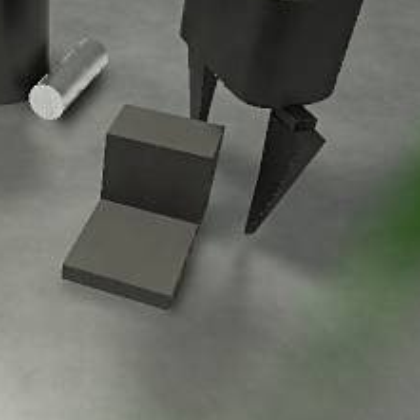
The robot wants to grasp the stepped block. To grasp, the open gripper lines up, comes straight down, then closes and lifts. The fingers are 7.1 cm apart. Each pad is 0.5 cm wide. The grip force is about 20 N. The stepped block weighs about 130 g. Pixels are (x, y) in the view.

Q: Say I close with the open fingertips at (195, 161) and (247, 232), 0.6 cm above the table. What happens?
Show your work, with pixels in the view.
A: Way in: clear.
Between the pads: nothing. They close 0.4 cm to the side of it.
Answer: The fingers miss it, and close on air.
